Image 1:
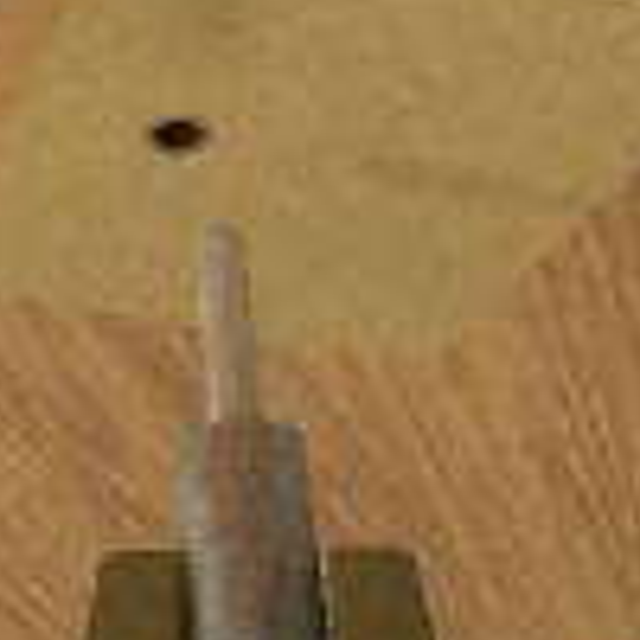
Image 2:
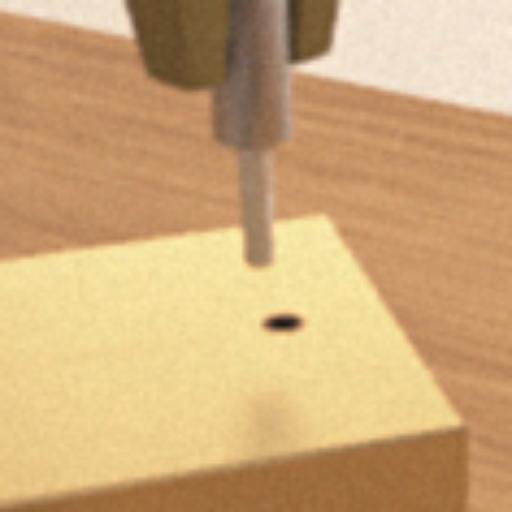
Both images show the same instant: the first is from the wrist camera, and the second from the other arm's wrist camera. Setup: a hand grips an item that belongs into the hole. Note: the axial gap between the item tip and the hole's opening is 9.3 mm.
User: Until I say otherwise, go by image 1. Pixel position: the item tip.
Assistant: [219, 234]
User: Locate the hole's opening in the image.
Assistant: [178, 135]
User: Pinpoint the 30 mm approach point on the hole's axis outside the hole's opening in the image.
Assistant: [189, 495]
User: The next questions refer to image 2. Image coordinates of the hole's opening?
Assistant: [283, 323]
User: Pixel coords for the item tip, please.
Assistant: [259, 264]
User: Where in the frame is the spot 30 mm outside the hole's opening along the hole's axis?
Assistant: [271, 101]
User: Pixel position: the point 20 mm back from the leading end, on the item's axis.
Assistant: [251, 116]
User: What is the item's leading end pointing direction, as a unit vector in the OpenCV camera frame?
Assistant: [0.05, 0.79, 0.61]
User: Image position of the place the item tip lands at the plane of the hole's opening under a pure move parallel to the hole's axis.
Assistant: [263, 330]
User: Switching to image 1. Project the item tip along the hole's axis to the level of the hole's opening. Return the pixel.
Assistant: [214, 134]
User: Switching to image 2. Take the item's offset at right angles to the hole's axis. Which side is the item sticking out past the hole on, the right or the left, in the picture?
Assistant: left
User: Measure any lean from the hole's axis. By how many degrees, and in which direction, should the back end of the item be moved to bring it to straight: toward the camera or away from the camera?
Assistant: 4°, away from the camera
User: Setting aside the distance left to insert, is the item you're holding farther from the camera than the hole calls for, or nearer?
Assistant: Nearer
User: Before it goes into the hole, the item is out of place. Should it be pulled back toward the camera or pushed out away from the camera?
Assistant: Pushed out
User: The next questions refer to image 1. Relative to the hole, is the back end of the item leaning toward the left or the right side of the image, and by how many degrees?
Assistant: Toward the right side, 2 degrees
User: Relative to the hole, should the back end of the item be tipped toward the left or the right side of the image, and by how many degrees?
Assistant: Toward the left side, 2 degrees
